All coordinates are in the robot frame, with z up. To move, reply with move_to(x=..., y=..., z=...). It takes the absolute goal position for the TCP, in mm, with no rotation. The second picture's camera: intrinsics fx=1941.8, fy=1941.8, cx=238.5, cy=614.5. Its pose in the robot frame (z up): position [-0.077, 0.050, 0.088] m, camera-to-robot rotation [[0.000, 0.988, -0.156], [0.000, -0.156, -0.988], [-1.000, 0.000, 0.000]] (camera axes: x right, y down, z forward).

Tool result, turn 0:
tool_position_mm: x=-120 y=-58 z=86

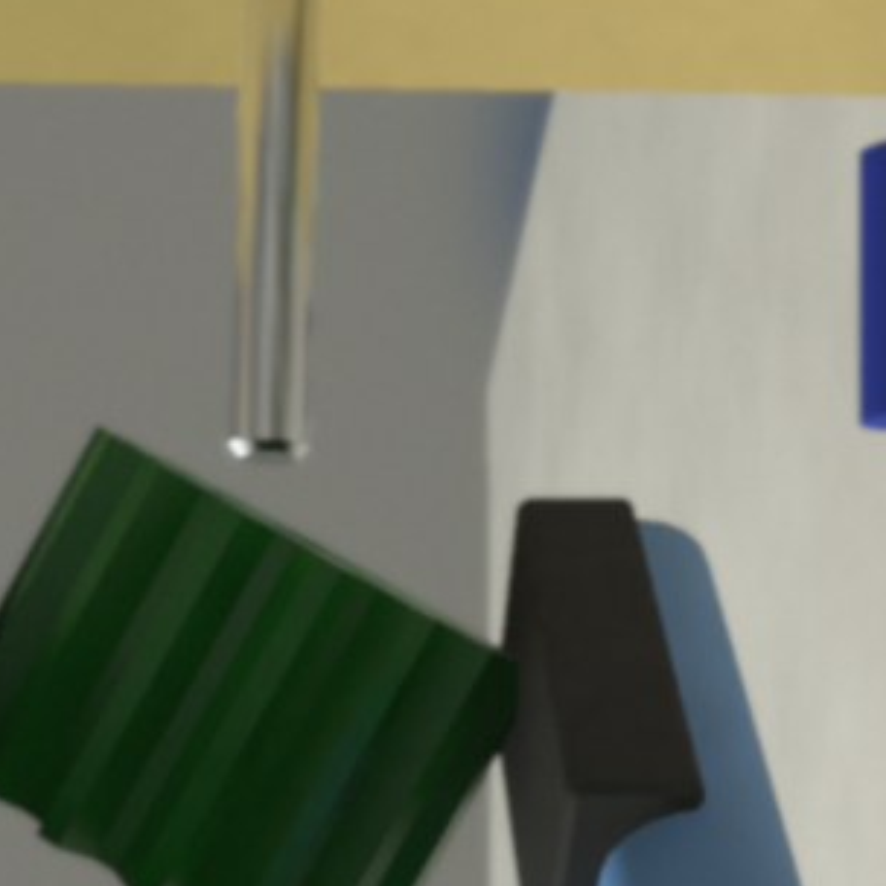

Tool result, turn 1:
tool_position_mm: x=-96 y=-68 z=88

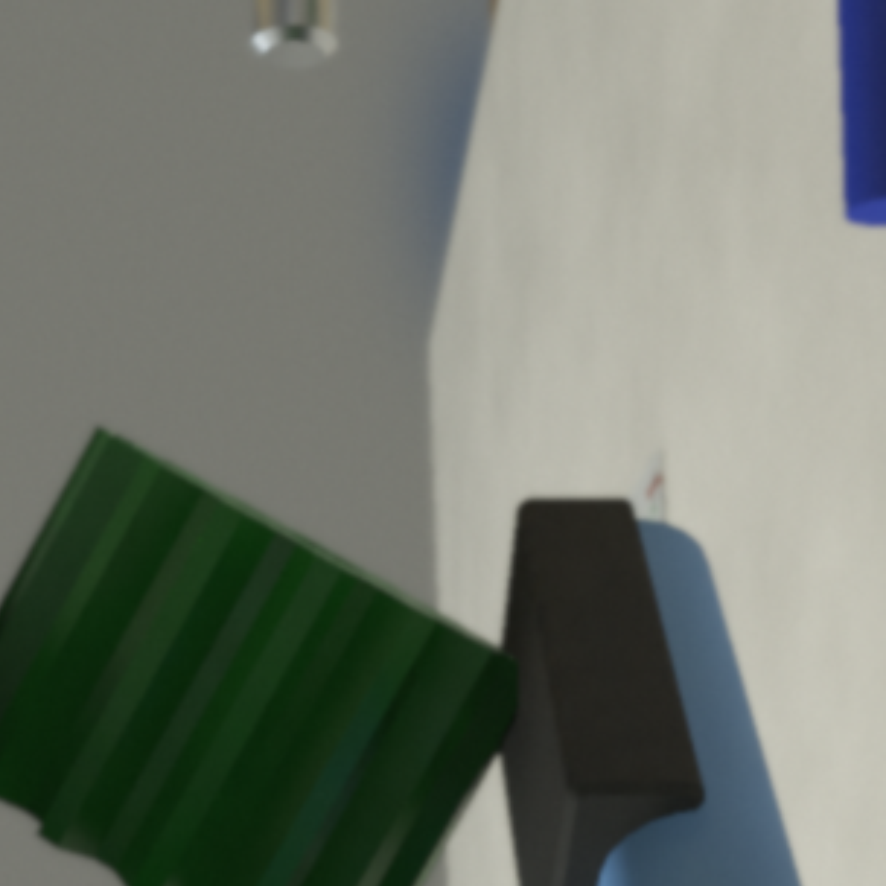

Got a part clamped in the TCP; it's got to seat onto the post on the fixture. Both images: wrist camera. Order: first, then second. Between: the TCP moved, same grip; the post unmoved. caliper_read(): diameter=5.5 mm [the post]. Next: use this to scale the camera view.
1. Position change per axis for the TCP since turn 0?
x=24 y=-10 z=2
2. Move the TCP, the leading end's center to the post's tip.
move_to(x=-128, y=-68, z=90)
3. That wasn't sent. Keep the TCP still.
move_to(x=-96, y=-68, z=88)
